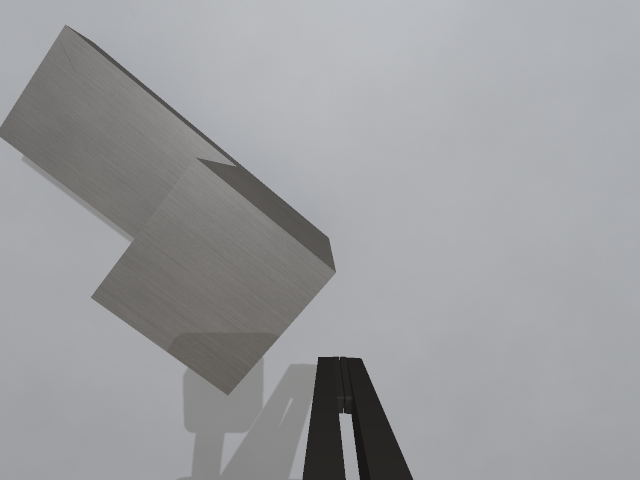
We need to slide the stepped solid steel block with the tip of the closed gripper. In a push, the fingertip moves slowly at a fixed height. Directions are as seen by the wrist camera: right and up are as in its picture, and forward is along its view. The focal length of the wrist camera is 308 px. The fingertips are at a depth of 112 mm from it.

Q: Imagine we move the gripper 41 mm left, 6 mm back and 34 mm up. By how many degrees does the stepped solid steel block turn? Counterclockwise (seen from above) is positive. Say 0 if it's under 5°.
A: 0

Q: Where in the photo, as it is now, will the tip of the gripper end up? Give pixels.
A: [221, 272]

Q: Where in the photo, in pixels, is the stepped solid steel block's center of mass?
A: [203, 226]

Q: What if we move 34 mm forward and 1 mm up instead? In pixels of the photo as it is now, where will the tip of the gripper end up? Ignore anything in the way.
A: [334, 333]
